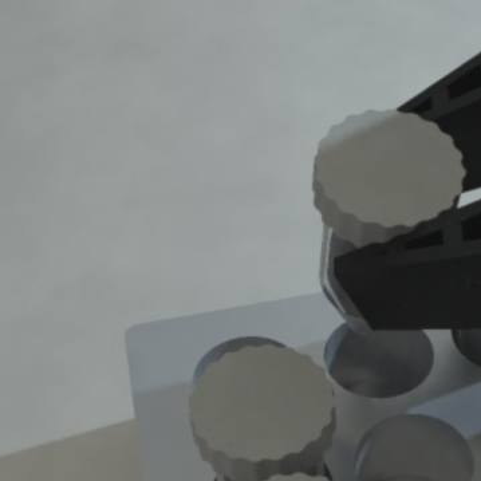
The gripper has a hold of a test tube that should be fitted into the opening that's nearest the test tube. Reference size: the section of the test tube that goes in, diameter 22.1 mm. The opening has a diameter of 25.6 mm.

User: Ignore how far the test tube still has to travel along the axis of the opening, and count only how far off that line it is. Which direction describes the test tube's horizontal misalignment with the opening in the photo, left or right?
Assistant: Left

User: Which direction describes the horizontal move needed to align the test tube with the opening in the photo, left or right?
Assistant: Right

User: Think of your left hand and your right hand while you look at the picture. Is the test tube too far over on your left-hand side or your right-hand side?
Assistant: It's too far over on the left-hand side.

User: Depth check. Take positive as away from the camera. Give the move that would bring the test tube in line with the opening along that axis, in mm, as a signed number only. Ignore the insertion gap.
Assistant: -2.1

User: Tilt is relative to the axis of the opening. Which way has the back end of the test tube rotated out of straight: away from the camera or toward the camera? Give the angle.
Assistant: Toward the camera, 10°

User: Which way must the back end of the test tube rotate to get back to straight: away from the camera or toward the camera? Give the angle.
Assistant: Away from the camera, 10°

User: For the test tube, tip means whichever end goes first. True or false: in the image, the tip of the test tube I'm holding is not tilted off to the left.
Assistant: False
